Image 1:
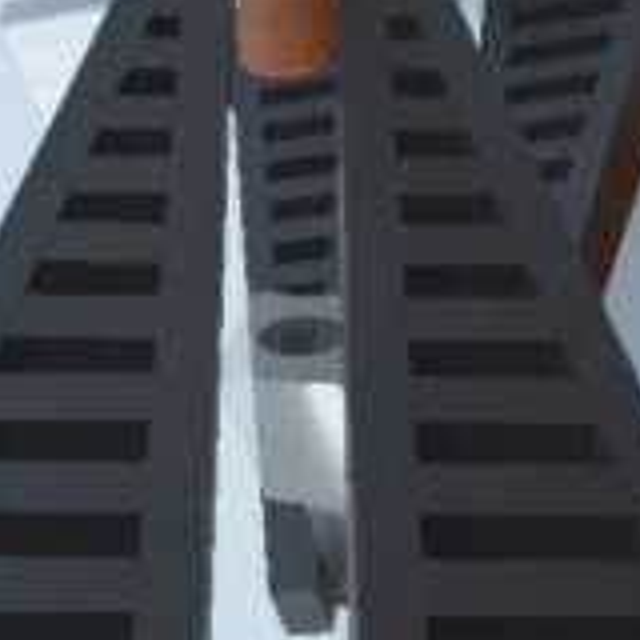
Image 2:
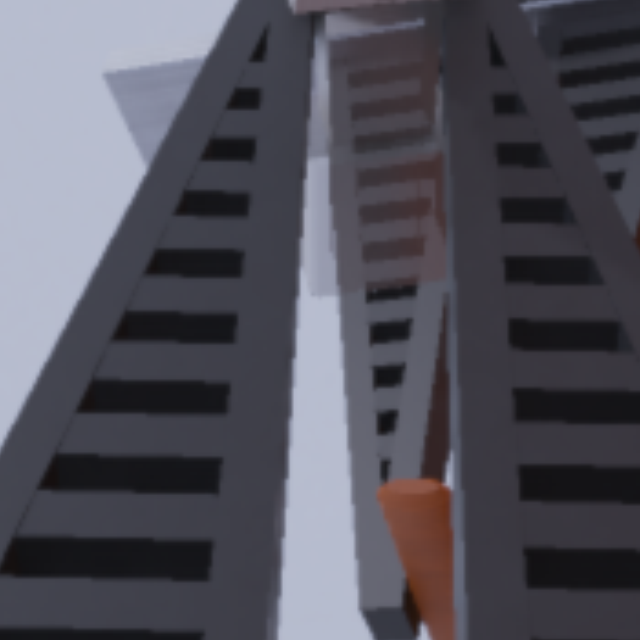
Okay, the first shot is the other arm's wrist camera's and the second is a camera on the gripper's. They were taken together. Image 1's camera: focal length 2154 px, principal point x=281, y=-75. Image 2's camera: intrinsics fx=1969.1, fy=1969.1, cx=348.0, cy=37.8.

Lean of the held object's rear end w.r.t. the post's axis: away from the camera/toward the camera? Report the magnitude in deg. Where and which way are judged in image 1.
2 deg away
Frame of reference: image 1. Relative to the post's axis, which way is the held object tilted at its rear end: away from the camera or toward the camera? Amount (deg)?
2 deg away
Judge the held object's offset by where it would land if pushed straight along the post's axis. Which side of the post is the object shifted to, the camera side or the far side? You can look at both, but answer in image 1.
The camera side, 7 mm.
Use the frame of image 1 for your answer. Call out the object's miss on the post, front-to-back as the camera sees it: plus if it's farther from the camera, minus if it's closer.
-7 mm
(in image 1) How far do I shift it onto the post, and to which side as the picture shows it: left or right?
1 mm to the left
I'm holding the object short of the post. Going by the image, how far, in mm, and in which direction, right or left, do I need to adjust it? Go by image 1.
1 mm, left
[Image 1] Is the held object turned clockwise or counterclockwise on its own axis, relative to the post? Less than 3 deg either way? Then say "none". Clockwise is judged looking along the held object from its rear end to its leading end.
Counterclockwise
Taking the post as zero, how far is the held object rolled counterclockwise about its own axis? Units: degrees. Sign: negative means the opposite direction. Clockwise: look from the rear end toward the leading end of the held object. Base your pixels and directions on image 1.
31
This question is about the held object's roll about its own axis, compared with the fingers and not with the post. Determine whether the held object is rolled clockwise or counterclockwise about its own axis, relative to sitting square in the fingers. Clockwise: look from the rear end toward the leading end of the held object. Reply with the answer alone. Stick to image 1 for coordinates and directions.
Counterclockwise
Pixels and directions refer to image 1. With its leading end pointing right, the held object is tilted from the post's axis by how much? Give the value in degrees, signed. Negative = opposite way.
-17
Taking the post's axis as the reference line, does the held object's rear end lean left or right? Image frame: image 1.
Right
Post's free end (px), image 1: x=286, y=68
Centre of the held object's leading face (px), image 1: x=301, y=335
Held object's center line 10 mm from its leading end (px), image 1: x=336, y=422
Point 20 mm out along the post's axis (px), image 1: x=288, y=270
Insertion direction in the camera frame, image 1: [-0.01, -0.87, -0.49]
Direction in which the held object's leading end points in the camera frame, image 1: [-0.30, -0.81, -0.50]
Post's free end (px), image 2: x=411, y=486
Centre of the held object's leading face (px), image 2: x=373, y=254
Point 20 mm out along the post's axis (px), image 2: x=351, y=316
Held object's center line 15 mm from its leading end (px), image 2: x=375, y=119
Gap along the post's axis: 21 mm
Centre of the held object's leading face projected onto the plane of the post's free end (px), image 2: x=433, y=430
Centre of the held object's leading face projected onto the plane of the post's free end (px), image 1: x=299, y=119
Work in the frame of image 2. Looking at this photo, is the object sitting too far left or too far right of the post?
It's sitting too far right.
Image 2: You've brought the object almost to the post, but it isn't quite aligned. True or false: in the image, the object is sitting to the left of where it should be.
False
